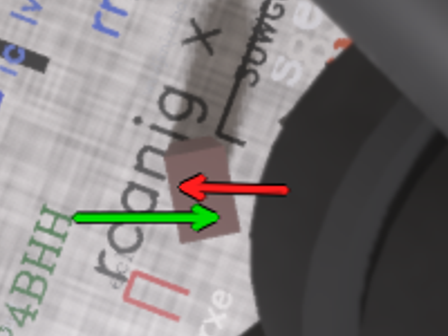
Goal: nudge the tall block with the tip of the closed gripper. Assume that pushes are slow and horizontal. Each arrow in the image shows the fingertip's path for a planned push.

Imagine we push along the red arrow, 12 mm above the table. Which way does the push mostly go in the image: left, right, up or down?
left

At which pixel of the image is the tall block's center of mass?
(198, 179)

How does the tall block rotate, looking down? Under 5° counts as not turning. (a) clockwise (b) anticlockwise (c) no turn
a
